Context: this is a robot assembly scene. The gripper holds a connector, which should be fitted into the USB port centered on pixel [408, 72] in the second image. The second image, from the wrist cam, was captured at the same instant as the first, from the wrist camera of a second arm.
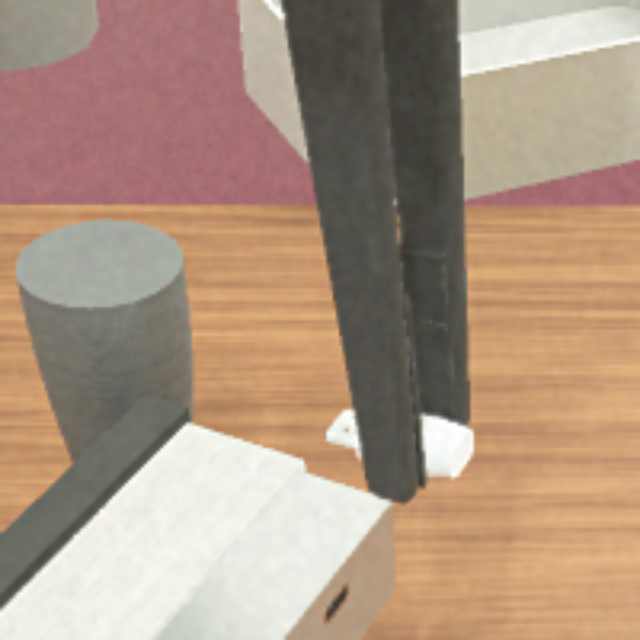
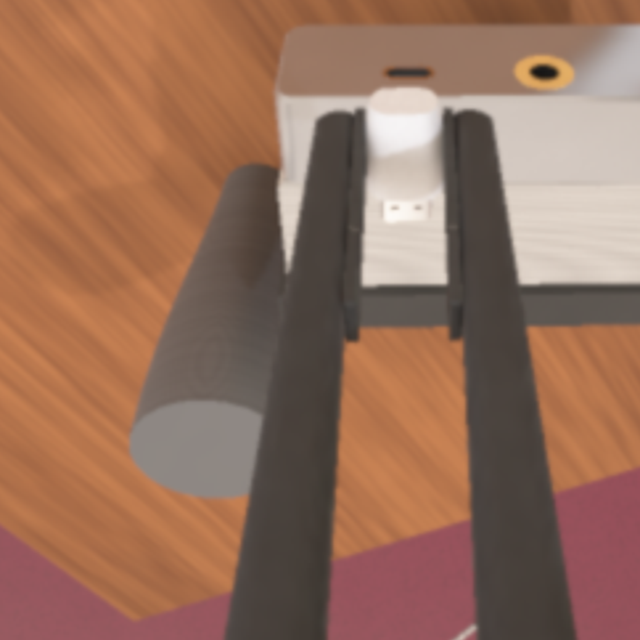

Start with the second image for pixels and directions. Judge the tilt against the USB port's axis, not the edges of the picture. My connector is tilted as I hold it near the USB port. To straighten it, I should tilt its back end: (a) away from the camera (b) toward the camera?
a
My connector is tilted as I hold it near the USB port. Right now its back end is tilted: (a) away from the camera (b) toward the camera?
b
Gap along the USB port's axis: 1.8 mm
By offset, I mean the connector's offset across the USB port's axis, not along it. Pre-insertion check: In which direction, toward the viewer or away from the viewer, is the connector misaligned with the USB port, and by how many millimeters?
Toward the viewer, 44.2 mm
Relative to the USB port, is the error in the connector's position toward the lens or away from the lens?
Toward the lens
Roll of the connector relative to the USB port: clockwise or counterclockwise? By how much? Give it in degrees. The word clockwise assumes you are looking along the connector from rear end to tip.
0.0°
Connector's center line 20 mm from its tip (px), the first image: (436, 448)
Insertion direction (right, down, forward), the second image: [-0.01, 0.81, 0.59]
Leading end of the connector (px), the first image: (335, 425)
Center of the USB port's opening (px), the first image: (336, 603)
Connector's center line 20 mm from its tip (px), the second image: (404, 125)
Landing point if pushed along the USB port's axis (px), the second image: (406, 224)
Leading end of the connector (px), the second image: (406, 216)
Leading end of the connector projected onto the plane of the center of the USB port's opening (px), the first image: (327, 422)
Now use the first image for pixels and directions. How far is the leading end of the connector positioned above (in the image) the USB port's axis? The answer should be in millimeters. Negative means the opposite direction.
31.8
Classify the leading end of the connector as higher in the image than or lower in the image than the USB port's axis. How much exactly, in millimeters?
Higher, 31.8 mm
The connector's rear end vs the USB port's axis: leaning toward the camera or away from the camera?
Toward
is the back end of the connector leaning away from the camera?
no
